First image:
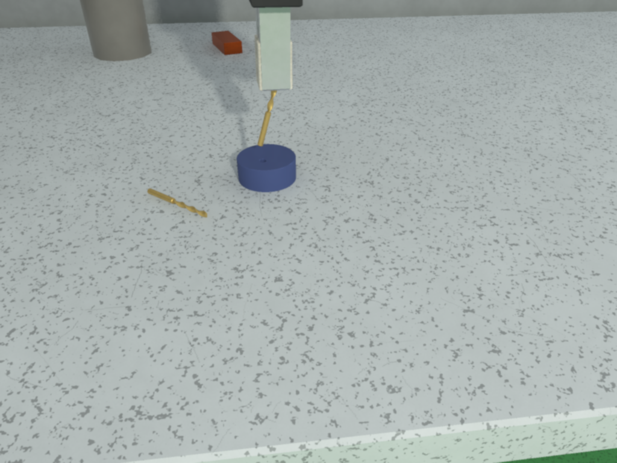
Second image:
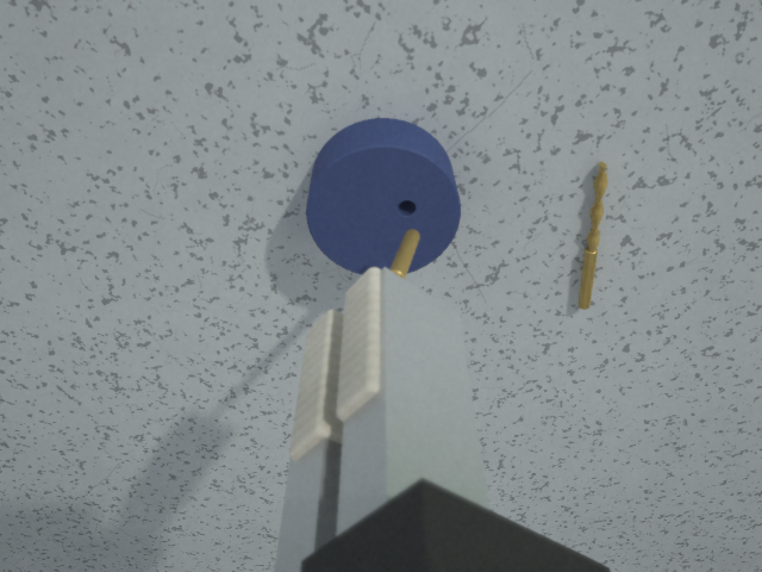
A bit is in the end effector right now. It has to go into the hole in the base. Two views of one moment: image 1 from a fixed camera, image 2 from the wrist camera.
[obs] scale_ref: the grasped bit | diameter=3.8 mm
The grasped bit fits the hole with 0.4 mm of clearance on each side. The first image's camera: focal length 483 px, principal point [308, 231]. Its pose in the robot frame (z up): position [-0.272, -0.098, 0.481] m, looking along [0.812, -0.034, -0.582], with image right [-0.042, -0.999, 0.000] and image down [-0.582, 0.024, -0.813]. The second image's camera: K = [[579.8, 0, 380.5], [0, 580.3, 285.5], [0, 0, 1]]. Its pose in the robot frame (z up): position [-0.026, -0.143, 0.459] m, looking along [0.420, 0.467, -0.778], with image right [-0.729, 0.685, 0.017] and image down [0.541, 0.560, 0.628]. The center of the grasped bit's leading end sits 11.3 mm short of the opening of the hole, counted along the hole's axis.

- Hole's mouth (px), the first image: [262, 160]
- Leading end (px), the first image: [260, 145]
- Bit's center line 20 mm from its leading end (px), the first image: [267, 117]
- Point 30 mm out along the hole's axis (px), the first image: [260, 118]
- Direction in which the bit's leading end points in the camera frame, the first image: [-0.28, 0.81, 0.52]
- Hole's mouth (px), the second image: [406, 208]
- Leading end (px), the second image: [412, 235]
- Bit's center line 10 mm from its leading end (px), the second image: [405, 252]
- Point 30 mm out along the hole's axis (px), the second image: [414, 280]
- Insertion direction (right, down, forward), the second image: [-0.02, -0.63, 0.78]
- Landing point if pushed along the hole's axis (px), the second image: [409, 211]
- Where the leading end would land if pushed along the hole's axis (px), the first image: [261, 160]

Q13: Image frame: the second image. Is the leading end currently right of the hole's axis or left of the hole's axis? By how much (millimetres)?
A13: 1 mm right

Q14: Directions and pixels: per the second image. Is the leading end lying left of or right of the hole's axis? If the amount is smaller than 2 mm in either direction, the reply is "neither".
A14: neither

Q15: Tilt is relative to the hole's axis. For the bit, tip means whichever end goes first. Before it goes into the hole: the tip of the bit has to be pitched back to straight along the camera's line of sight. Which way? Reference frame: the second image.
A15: Toward the lens

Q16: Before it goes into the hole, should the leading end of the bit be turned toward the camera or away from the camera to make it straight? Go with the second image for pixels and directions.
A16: toward

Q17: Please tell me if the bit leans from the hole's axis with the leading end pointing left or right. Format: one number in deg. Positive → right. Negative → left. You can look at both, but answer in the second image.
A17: +11.3

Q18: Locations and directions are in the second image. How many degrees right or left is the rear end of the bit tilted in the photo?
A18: 11.3° left.

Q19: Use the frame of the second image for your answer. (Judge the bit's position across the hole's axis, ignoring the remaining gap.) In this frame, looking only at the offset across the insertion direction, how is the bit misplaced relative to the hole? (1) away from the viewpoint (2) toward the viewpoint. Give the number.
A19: 1

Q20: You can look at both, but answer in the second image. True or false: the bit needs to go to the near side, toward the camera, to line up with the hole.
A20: True

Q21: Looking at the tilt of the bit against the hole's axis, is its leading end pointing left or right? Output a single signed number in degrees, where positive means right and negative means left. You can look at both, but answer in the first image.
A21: -16.5

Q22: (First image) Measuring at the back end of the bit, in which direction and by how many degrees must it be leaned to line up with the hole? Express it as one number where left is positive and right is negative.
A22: +16.5°
